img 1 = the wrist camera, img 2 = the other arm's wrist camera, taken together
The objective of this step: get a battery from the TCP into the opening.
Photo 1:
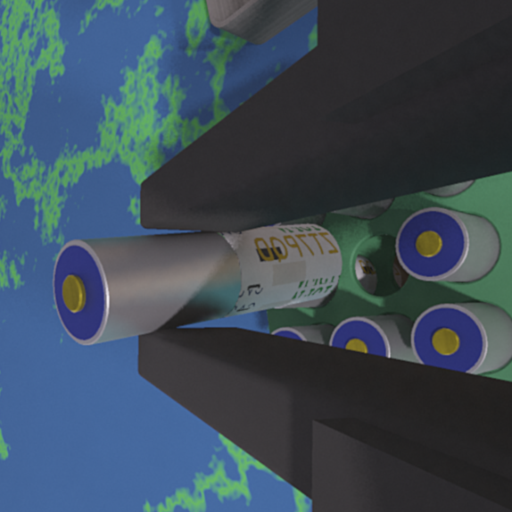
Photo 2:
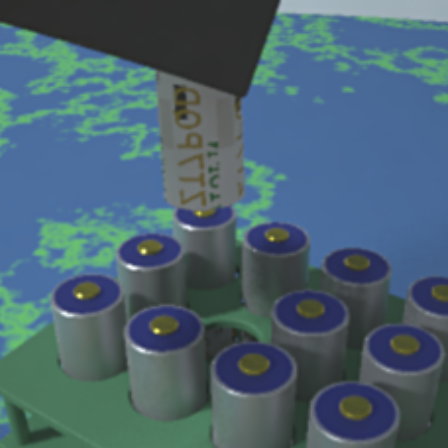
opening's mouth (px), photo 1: (379, 265)
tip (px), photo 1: (310, 261)
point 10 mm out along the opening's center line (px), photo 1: (362, 264)
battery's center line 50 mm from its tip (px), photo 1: (146, 283)
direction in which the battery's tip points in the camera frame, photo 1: [0.76, -0.10, 0.64]
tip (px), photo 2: (204, 196)
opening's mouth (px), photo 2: (225, 341)
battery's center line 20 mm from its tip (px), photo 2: (200, 110)
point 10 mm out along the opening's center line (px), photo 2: (225, 310)
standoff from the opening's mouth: 45 mm
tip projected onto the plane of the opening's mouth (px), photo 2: (208, 350)
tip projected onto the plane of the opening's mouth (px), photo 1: (397, 266)

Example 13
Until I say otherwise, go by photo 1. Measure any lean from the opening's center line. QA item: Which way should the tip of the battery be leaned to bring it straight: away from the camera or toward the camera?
The tip should be leaned 3° away from the camera.

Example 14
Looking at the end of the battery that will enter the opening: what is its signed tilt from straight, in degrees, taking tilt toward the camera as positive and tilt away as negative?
3°

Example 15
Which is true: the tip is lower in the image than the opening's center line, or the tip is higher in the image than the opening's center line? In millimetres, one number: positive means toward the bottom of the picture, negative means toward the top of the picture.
0

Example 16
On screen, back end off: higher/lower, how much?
Lower, 7°

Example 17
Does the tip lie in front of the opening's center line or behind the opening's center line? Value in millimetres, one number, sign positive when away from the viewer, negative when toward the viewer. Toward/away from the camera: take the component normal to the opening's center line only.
-6

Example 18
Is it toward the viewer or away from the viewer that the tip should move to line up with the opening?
away
